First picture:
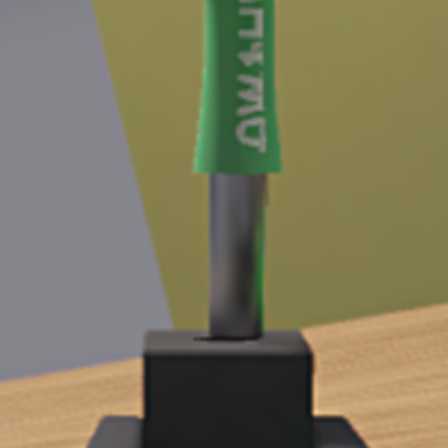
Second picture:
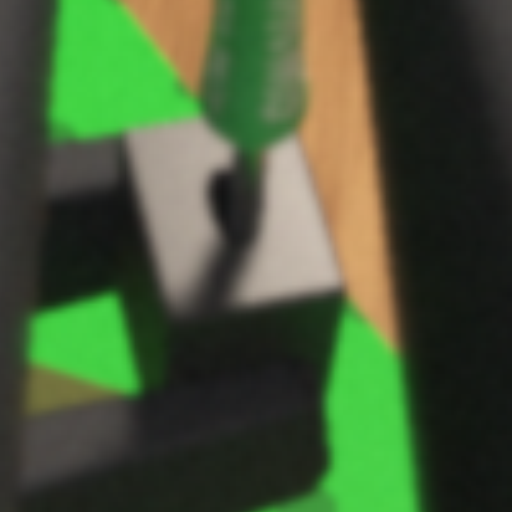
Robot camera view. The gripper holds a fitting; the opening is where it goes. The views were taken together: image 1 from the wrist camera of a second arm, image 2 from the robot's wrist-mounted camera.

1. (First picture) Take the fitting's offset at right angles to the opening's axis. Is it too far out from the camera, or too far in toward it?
Too far out from the camera, 0.9 mm.

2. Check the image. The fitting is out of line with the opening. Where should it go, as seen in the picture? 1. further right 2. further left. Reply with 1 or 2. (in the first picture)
2

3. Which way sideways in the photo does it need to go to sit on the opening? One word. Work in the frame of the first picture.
left

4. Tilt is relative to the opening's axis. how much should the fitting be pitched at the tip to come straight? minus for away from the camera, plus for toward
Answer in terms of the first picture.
+2°

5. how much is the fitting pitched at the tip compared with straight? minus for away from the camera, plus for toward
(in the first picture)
-2°
